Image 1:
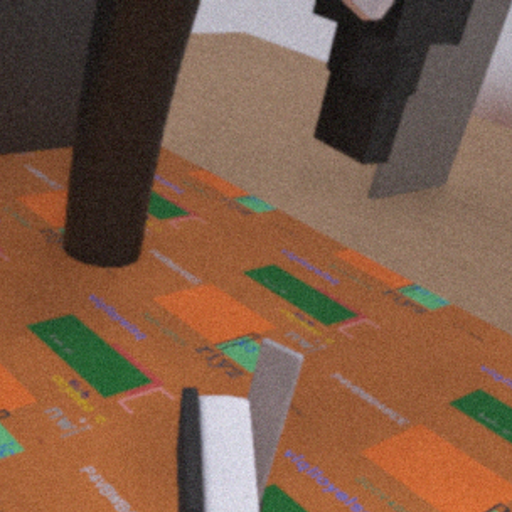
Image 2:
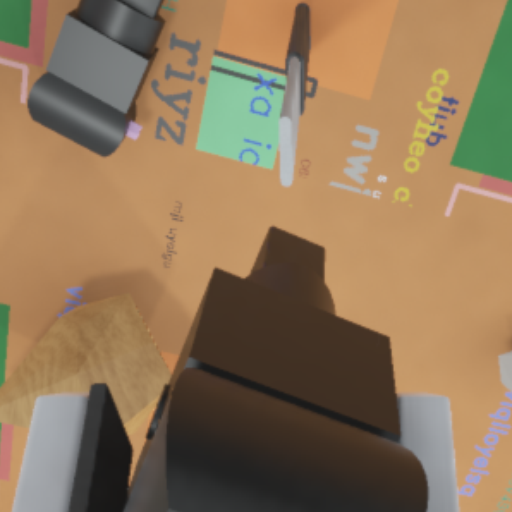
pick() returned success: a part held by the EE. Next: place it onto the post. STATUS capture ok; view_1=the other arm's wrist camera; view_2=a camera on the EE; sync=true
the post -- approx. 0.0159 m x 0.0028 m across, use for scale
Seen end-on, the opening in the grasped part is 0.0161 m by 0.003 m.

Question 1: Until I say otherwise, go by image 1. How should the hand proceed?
Roll the part 24° counterclockwise, as seen from its back end. Shift the part 0.0031 m left and 0.0007 m to the far side. Then guide it straight on.
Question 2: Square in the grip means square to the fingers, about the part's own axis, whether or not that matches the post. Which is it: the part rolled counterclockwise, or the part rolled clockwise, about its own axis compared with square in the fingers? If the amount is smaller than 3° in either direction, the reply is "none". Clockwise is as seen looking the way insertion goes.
clockwise
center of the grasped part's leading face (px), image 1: [349, 150]
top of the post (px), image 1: [282, 348]
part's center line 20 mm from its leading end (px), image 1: [370, 77]
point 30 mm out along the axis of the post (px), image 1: [305, 267]
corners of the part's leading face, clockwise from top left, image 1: [311, 137], [336, 136], [388, 163], [362, 165]
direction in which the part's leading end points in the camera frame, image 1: [-0.12, 0.80, 0.59]
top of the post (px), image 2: [285, 152]
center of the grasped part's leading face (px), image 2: [272, 295]
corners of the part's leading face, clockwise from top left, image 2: [270, 223], [326, 247], [273, 360], [221, 340]
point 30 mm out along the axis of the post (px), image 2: [279, 197]
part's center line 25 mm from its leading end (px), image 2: [261, 374]
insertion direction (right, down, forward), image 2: [0.00, -0.55, 0.83]
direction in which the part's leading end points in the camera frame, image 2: [0.01, -0.55, 0.83]
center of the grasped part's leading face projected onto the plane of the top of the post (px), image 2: [288, 166]
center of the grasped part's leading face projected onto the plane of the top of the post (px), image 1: [291, 351]
